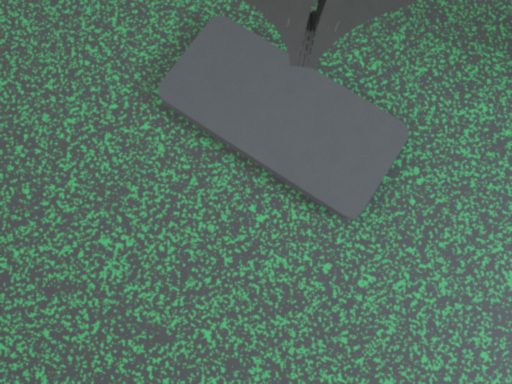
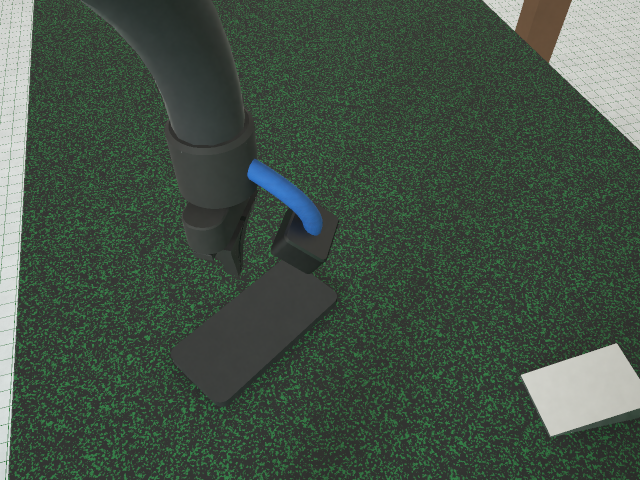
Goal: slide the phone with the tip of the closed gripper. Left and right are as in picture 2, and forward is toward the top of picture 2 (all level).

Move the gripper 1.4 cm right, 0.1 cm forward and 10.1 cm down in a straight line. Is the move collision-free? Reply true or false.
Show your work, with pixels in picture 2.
Path of the gripper's tip: (235, 270) to (260, 331)
Height above the table: 9.7 cm to -0.4 cm
After 9.0 cm, a finger hits the phone at (262, 326).
Answer: false
